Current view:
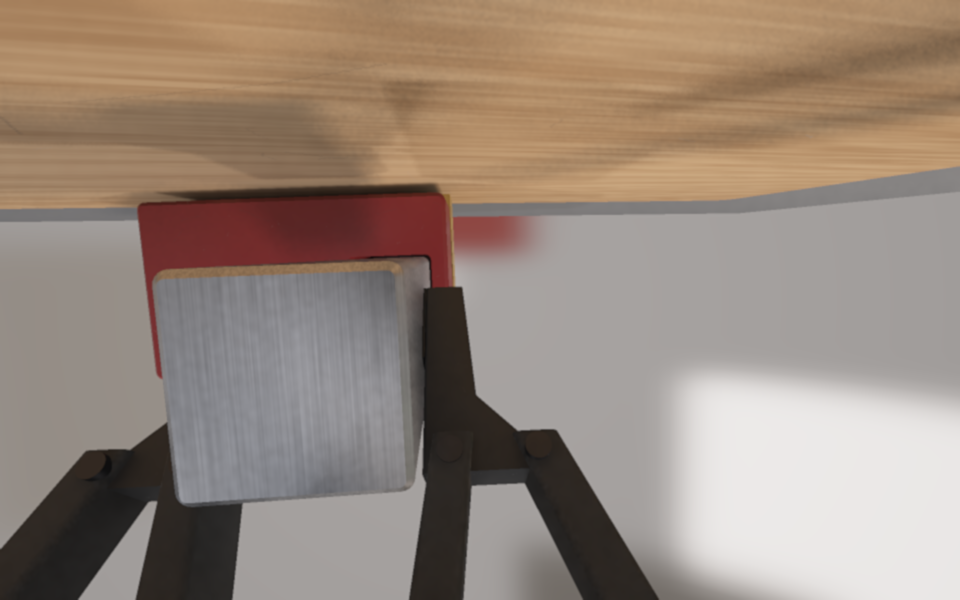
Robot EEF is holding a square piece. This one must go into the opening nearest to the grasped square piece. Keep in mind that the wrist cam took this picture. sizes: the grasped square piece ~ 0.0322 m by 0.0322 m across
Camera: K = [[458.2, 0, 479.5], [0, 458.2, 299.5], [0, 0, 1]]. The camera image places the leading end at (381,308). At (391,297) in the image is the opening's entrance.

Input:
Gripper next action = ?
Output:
Tilt the square piece's back end 3 degrees left, pivoting on its leading end. Move the square piece 2.0 mm left. Then slide it straight in.
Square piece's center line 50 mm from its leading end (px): (348,336)
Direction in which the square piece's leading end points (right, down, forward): [-0.07, -0.10, 0.99]
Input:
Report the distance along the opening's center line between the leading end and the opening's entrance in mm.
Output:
Hard to tell from nearly end-on: probably 28 to 47 mm. A look from the side would help.
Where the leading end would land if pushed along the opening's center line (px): (396,297)
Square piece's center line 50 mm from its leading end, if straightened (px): (337,338)
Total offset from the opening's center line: 2.0 mm
